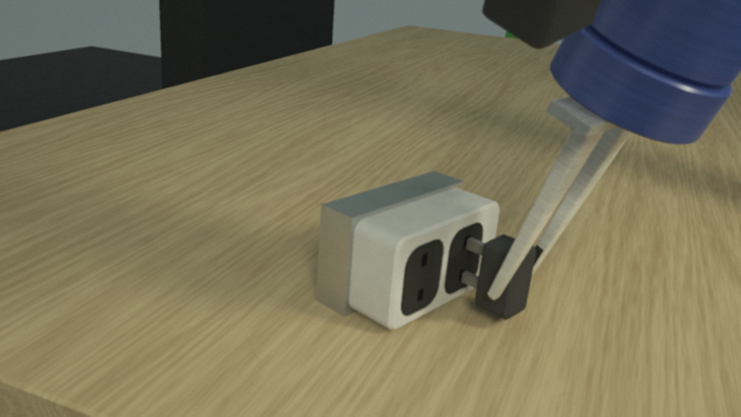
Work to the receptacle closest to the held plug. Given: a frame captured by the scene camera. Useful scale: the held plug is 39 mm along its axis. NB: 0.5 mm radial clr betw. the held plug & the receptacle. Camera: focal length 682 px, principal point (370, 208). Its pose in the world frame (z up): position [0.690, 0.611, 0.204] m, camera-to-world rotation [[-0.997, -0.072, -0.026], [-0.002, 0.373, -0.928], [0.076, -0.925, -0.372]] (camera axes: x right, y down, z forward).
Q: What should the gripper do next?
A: It's lined up and straight, so guide it straight in.
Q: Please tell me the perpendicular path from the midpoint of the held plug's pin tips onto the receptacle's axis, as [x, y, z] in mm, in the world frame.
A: [-0.1, -0.1, 0.2]
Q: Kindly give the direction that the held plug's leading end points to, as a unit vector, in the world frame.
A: [0.73, -0.68, 0.00]
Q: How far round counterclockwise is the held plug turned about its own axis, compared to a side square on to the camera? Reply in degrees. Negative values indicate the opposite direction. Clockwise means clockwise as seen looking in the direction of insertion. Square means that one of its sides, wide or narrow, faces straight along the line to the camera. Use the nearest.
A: 29
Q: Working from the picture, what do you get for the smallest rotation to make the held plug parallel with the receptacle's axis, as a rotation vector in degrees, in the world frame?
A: [0, 0, 0]
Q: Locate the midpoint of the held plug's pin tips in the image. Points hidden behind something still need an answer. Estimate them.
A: (465, 259)
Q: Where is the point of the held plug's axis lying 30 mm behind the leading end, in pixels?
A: (508, 278)
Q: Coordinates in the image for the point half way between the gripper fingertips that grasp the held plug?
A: (507, 288)
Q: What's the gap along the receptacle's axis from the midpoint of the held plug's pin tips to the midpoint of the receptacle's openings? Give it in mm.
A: 1 mm
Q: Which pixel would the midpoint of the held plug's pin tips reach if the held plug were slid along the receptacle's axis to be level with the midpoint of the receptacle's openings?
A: (464, 259)
